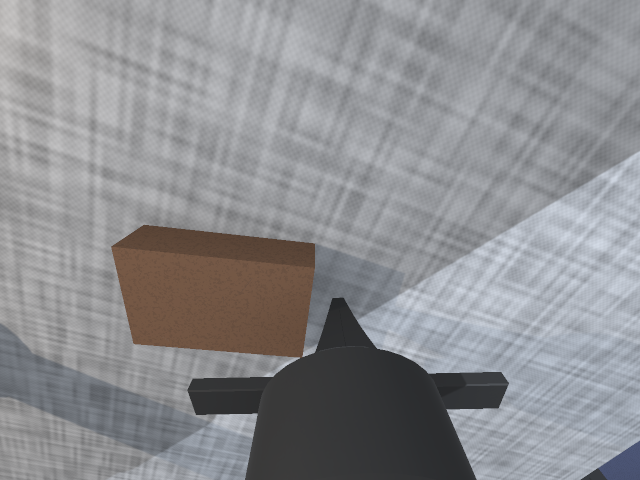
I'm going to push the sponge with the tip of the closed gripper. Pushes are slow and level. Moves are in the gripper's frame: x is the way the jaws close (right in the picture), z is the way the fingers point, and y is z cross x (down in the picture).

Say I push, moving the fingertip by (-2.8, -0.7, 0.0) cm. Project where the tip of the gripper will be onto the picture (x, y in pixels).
(290, 297)

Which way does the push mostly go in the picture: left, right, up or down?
left

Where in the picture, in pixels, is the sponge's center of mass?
(225, 293)

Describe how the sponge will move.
It slides along with almost no turn.
